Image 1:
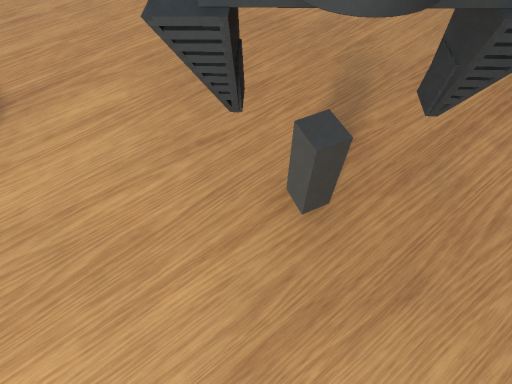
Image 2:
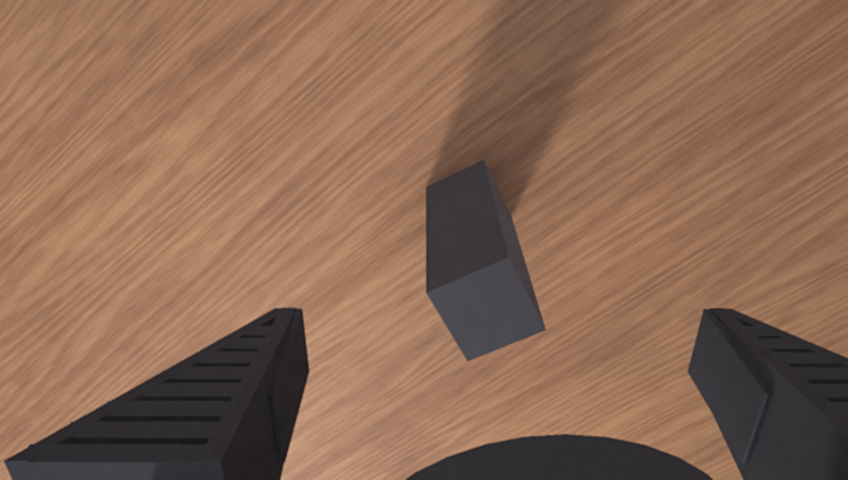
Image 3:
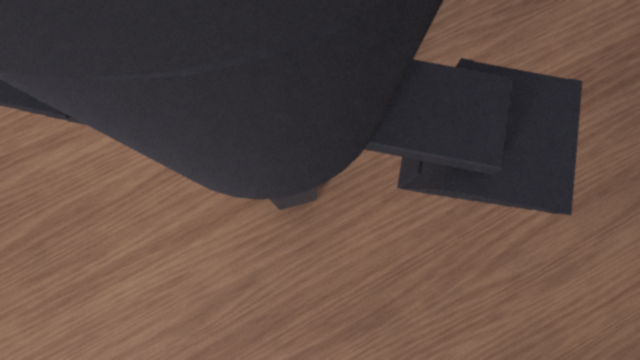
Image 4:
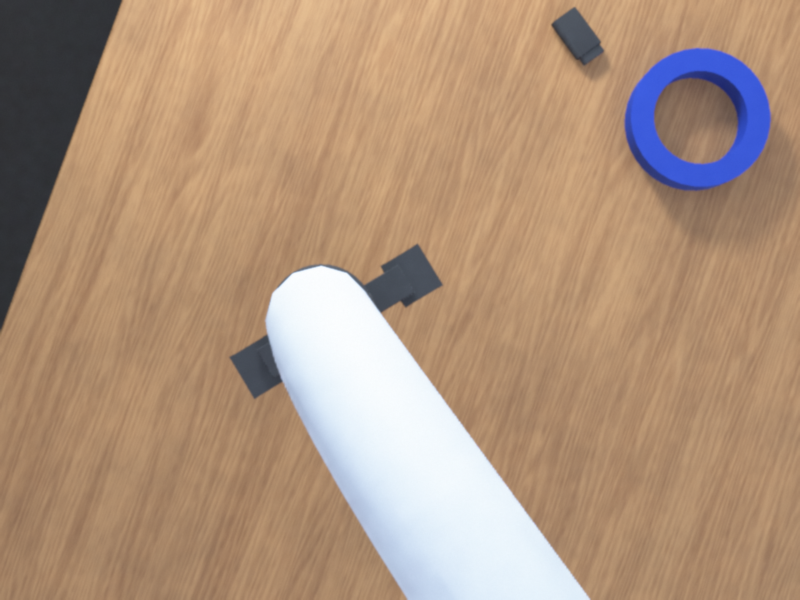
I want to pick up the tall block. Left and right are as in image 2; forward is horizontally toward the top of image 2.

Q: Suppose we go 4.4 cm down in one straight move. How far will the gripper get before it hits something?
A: All the way
